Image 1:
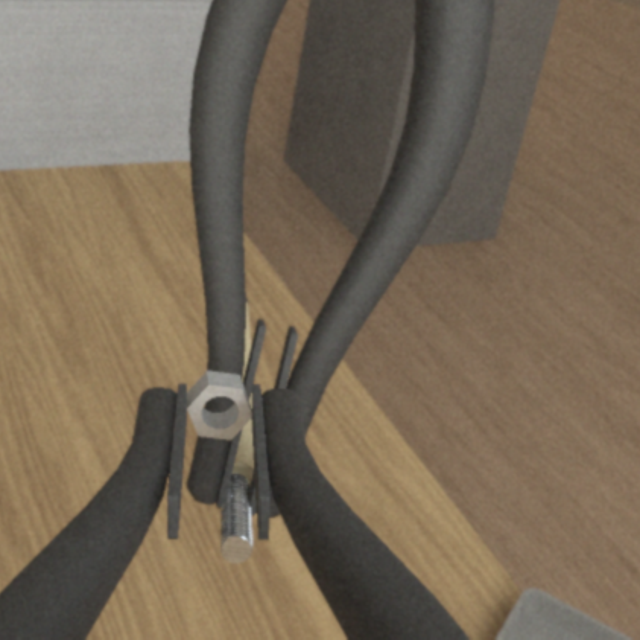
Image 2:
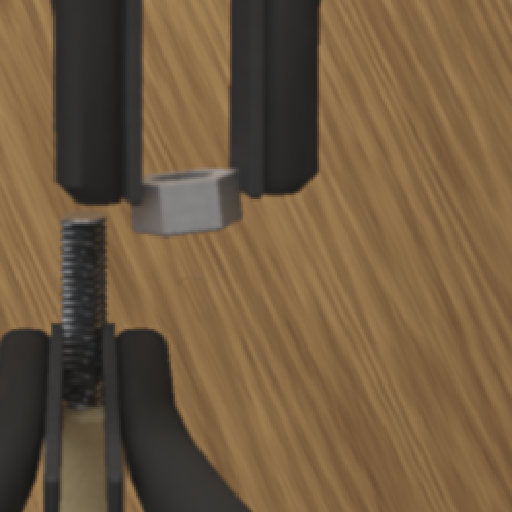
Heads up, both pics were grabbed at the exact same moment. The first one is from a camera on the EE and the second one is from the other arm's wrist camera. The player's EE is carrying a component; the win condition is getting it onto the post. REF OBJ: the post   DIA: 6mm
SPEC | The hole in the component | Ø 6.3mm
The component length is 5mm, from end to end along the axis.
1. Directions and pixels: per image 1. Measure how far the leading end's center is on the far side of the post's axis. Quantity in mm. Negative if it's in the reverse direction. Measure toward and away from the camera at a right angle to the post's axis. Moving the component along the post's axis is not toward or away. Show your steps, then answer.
Image 1: leading end at (217, 397), post at (236, 549)
Image 2: leading end at (188, 227), post at (82, 215)
Let g be the gap along the axis, d the offset away from image 1's camera, and s the offset to the right in image 1
s ≈ -3.0 mm
In image 1 it looks -24.6 mm out along the axis: 0.53 g + 0.85 d + 0.01 s = -24.6
In image 2 it looks -1.2 mm out along the axis: 0.98 g + 0.21 d - 0.05 s = -1.2
Solving: g = 5.6 mm, d = -32.4 mm
Answer: -32.4

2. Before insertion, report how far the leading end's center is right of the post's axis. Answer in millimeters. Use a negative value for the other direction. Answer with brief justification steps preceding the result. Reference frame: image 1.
Leading end at (217, 397), post at (236, 549)
Gap along the axis ≈ 5.5 mm
Pushed straight on, it lands at (217, 383)
Its miss has a component of 17.1 px left
Scale that way ≈ 5.62 px/mm
Offset = 17.1 / 5.62 = 3.0 mm
Answer: -3.0

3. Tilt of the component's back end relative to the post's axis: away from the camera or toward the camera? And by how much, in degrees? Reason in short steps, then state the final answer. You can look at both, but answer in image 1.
If it were straight, the component would be seen about 25° from end-on
It's seen about 30° from end-on
Its back end leans 30 - 25 = 5° away from the camera, so its leading end points toward the camera
Answer: 5° away

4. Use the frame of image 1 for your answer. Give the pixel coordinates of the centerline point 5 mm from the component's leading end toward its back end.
(220, 412)

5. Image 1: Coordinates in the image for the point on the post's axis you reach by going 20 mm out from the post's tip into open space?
(237, 618)

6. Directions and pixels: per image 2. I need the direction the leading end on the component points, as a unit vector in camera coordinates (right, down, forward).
[0.11, 0.99, 0.02]

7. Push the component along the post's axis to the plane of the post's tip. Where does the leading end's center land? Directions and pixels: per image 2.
(188, 281)
